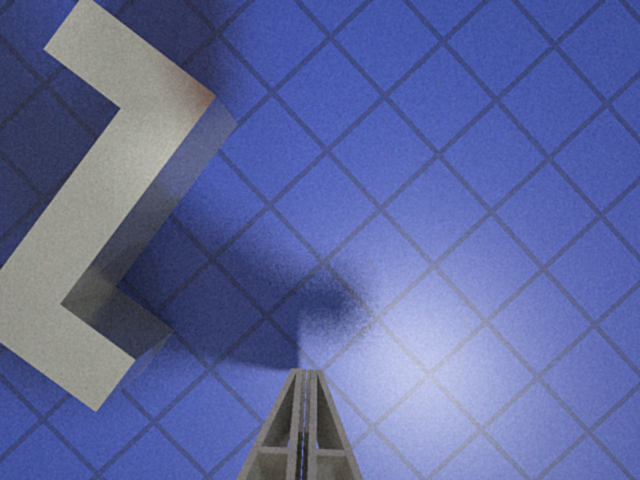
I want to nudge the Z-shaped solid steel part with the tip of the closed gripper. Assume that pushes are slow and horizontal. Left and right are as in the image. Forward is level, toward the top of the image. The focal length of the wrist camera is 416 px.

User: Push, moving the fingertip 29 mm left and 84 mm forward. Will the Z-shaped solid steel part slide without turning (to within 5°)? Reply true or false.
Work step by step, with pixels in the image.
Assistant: The push goes from [305, 396] to [192, 74].
In the image, it goes mostly up.
The center of mass is at [117, 209]. Projected to the push's height, it's at [103, 208].
The push's line passes right of the center of mass.
Pushing up, right of the center of mass, turns it counterclockwise.
Answer: false

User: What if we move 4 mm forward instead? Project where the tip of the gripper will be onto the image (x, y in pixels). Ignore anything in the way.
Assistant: [306, 383]

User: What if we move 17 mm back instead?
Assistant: [305, 461]

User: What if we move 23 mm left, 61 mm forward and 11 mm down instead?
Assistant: [225, 169]

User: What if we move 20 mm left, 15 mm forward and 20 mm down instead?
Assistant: [242, 323]
